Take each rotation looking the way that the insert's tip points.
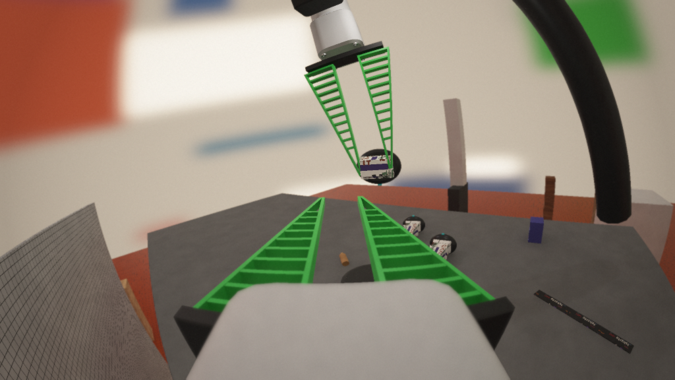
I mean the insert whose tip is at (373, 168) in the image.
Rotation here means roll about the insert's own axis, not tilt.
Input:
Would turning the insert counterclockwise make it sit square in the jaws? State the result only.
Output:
no
